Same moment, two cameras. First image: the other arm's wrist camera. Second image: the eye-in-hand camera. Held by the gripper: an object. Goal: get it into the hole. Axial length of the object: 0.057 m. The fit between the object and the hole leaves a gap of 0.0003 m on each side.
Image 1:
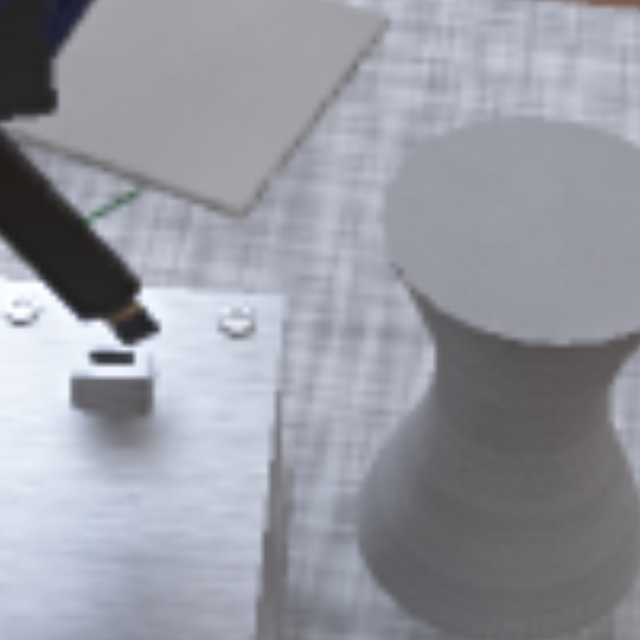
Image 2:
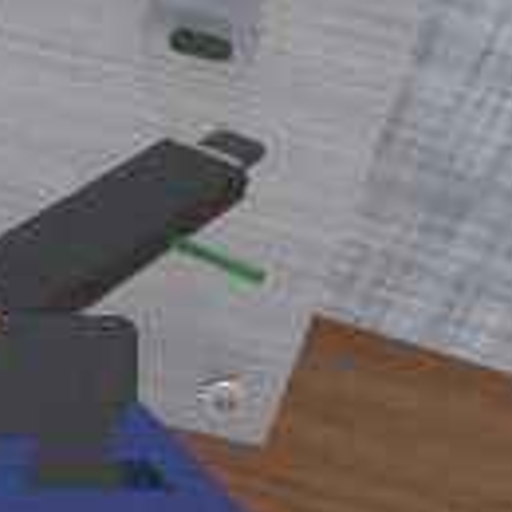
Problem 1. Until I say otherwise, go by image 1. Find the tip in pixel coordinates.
(143, 336)
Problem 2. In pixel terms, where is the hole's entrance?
(111, 357)
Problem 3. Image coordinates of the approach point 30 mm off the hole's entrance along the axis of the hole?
(99, 168)
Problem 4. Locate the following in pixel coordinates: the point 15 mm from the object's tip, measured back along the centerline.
(65, 253)
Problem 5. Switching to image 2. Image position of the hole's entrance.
(201, 45)
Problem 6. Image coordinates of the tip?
(241, 144)
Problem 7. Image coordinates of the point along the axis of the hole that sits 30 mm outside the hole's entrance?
(204, 253)
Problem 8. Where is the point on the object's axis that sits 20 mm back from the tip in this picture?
(102, 233)
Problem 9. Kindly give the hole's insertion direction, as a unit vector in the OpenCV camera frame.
[0.00, -0.43, 0.90]
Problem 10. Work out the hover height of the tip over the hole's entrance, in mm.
8.0
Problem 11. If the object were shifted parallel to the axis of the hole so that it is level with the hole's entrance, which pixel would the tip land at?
(238, 94)
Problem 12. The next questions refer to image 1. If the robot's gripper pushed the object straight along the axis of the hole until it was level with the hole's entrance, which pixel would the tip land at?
(145, 383)
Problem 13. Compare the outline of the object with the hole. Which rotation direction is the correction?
Clockwise
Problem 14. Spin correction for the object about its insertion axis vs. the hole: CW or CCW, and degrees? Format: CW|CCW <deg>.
CW 10
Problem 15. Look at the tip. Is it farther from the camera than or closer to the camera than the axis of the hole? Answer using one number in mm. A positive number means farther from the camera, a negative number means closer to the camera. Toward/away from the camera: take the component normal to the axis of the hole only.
-4.4
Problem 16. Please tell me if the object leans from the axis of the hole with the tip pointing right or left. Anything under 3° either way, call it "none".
Right
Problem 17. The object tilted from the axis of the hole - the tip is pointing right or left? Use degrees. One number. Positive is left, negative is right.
-32
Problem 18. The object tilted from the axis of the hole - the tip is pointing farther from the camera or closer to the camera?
Closer
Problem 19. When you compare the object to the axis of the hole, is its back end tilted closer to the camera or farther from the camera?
Farther
